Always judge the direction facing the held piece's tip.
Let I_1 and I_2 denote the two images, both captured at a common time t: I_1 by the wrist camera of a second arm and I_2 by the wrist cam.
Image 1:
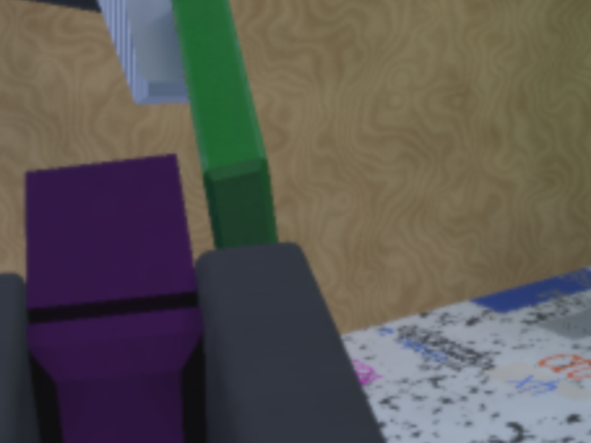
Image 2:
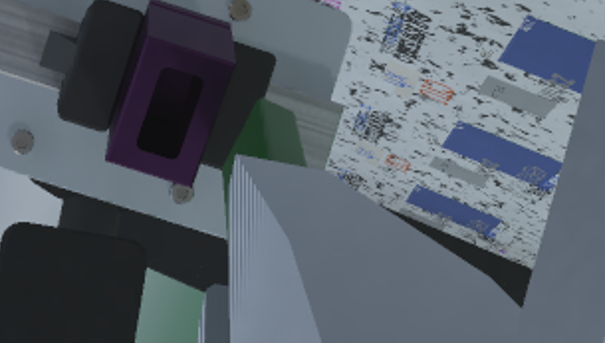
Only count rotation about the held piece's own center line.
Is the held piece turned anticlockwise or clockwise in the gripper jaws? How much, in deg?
Anticlockwise, 14 degrees
